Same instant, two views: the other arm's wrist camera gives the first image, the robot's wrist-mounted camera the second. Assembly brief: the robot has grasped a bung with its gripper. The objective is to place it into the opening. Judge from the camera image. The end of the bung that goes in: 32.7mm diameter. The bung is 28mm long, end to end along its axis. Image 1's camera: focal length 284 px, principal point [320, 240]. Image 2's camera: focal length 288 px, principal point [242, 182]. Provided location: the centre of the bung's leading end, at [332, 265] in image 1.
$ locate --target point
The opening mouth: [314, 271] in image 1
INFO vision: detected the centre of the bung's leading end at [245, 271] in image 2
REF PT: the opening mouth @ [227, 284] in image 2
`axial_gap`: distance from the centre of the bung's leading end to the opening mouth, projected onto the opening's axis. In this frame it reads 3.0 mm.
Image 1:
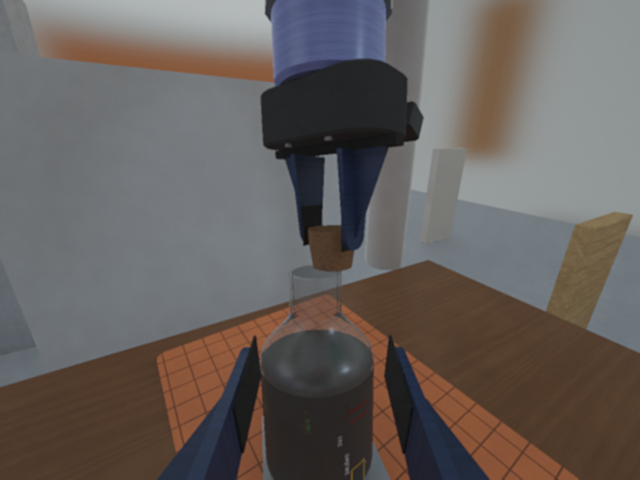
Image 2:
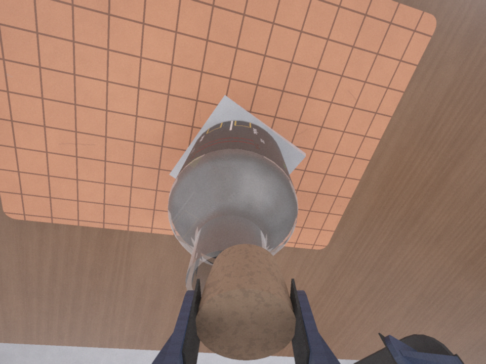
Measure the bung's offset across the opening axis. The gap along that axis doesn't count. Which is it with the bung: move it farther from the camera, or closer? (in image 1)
Move it closer to the camera, 2.7 mm.
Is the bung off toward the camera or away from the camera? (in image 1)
away from the camera
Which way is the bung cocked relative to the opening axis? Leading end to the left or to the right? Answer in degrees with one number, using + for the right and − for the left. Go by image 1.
0
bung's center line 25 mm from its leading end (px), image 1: [332, 232]
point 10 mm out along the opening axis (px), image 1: [314, 257]
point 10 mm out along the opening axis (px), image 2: [226, 301]
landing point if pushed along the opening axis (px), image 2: [245, 266]
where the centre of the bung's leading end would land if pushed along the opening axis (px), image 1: [332, 269]
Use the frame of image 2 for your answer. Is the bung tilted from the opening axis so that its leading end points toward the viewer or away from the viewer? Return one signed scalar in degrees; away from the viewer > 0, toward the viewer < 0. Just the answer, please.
0
